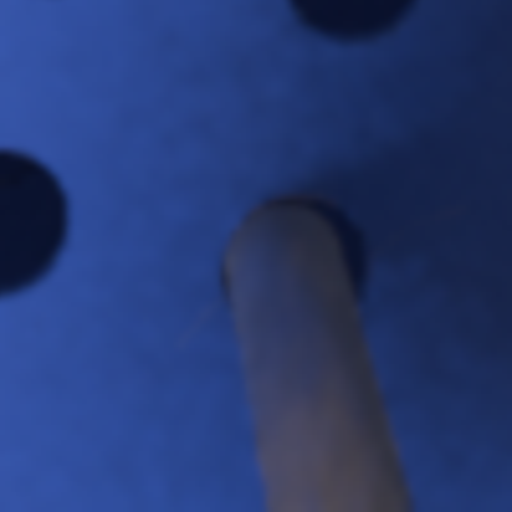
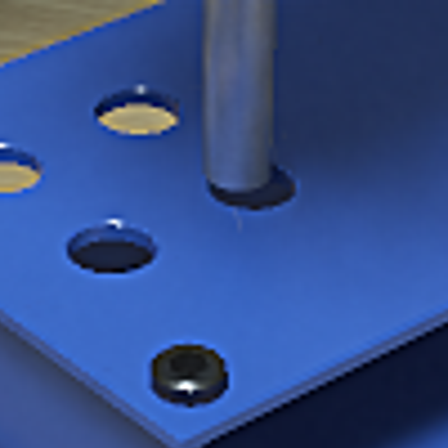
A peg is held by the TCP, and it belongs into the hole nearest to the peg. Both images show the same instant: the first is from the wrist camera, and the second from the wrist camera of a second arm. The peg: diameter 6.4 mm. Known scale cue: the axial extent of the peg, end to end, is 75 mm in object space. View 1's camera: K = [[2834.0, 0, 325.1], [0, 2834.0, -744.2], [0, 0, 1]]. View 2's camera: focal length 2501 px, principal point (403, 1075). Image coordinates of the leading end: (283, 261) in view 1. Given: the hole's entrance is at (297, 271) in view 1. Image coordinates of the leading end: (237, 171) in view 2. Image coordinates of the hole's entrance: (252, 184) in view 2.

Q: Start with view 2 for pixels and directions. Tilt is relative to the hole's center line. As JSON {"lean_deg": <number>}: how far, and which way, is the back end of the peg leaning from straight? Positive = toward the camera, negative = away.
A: {"lean_deg": 2}
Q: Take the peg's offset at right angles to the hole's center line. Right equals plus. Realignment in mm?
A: 1.4 mm
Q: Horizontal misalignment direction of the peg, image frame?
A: left
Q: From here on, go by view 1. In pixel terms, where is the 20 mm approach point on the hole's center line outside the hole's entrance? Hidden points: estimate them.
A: (340, 415)
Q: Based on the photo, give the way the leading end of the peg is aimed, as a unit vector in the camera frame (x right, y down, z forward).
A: [-0.10, -0.02, 0.99]
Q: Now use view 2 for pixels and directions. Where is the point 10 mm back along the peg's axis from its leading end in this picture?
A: (238, 72)
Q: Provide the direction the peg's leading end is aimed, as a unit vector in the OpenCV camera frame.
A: [-0.06, 0.62, 0.79]
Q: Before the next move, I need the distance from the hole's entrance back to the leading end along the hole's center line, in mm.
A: 1.4
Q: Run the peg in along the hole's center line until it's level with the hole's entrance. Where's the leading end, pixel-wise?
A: (237, 184)
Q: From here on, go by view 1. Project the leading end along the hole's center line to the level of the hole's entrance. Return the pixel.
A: (280, 253)
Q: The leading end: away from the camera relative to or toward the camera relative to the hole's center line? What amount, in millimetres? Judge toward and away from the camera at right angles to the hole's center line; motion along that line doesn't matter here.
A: 1.3 mm toward
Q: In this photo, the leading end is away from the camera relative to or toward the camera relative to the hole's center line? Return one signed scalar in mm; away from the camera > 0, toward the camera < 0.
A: -1.3
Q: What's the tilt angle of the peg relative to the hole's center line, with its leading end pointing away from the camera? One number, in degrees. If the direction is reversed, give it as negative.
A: -1
